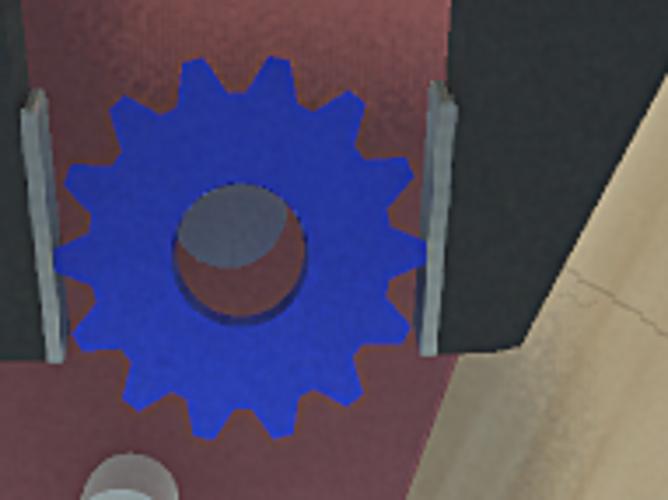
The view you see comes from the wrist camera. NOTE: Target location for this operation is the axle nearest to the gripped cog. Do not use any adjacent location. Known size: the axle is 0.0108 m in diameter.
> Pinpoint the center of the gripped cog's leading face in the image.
(240, 251)
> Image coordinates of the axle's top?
(228, 206)
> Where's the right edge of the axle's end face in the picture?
(287, 206)
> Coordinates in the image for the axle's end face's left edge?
(168, 206)
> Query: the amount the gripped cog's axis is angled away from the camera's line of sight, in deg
2.3
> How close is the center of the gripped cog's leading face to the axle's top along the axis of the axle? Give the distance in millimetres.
Unclear from nearly end-on: probably 0 to 7 mm. A look from the side would help.
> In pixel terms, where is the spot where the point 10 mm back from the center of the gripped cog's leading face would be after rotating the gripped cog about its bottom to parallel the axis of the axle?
(245, 250)
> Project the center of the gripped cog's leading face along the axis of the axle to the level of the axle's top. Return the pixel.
(239, 251)
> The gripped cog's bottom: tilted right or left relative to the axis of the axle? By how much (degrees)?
2.4° right
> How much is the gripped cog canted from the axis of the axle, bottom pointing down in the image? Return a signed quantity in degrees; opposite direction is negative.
-2.5
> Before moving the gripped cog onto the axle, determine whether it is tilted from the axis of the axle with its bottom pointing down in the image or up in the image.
up
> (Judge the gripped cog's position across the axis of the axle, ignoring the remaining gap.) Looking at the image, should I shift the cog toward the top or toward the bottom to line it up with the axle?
Shift it toward the top of the image.
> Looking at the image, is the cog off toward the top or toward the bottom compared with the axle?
It's off toward the bottom of the image.
